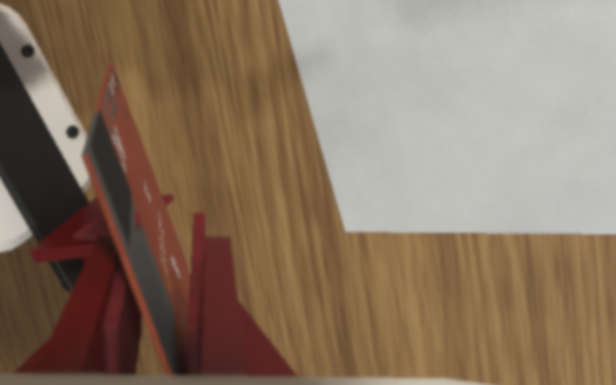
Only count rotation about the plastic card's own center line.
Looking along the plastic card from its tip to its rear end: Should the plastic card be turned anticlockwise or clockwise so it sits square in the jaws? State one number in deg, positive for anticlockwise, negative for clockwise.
+20
